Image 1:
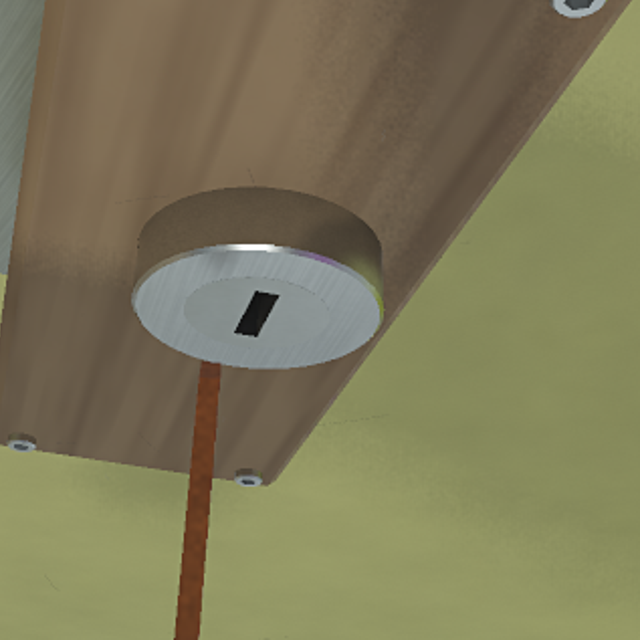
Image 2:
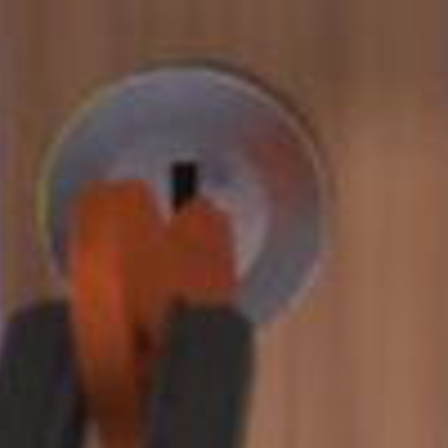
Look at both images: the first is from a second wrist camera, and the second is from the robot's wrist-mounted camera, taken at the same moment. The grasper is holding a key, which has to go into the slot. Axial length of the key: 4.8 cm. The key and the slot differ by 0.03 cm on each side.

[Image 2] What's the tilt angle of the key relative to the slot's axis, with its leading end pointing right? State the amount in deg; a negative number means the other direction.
-0.7
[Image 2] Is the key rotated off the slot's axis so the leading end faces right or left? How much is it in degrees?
left, 0.7°
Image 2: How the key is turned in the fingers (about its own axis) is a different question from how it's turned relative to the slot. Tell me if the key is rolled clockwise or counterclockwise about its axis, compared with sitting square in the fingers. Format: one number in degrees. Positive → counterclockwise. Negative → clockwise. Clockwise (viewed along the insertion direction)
11.0
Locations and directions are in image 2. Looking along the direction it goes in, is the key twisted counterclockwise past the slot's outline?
Yes.
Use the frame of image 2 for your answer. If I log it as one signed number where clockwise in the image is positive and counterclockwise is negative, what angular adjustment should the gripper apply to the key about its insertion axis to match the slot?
11.0°
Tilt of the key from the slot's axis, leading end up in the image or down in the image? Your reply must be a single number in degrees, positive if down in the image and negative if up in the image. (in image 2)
2.2
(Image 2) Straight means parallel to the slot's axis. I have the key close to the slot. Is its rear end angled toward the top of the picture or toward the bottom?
Top
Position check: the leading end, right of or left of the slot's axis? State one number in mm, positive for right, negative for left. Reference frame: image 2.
4.2
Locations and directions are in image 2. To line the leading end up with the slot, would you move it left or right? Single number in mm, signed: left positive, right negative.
4.2
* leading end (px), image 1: (211, 367)
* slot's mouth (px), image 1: (256, 314)
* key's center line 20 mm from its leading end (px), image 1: (192, 580)
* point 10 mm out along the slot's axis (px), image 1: (252, 406)
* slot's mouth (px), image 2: (184, 212)
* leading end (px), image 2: (221, 228)
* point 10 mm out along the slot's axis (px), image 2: (164, 237)
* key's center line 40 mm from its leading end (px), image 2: (134, 340)
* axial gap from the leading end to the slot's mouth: 6.6 mm
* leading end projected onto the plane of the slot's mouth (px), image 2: (232, 213)
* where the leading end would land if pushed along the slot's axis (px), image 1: (215, 307)
